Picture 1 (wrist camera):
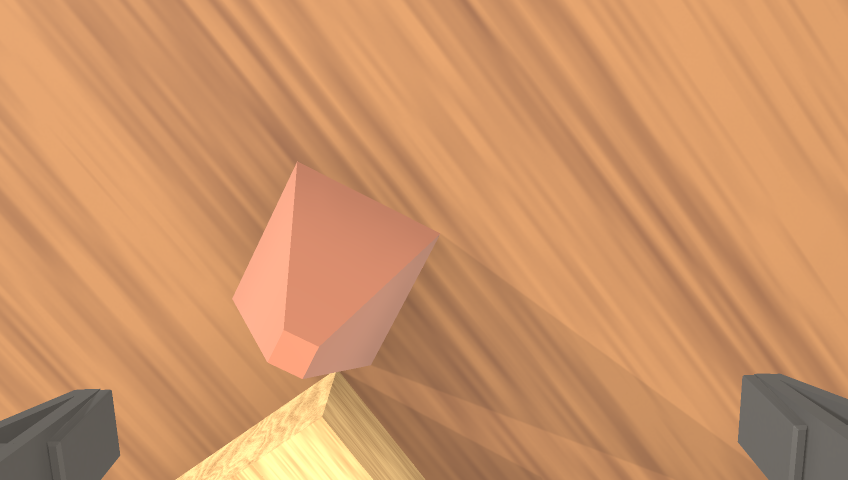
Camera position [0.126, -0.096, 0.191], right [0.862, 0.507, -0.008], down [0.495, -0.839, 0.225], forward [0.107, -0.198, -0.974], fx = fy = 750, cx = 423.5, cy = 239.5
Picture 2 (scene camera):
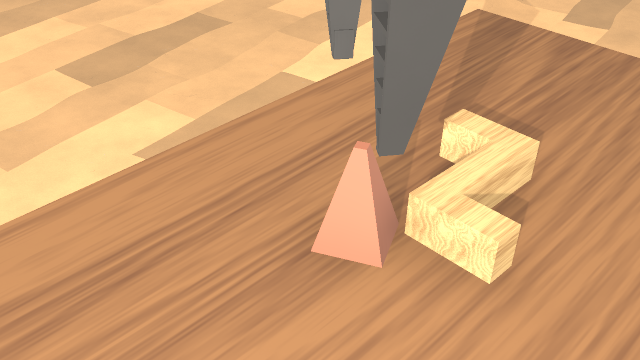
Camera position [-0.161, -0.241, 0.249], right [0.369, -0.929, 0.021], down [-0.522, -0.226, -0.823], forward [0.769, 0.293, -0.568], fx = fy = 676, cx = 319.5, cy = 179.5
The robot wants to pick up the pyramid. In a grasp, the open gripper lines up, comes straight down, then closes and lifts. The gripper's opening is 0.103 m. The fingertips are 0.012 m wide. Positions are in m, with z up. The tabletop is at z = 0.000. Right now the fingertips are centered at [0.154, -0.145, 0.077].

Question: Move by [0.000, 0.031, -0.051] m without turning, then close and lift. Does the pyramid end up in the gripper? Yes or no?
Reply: No

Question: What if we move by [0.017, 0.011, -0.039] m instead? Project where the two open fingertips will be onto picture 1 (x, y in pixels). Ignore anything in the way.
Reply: [282, 333] and [760, 322]

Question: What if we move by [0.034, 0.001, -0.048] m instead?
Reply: [336, 391] and [779, 381]
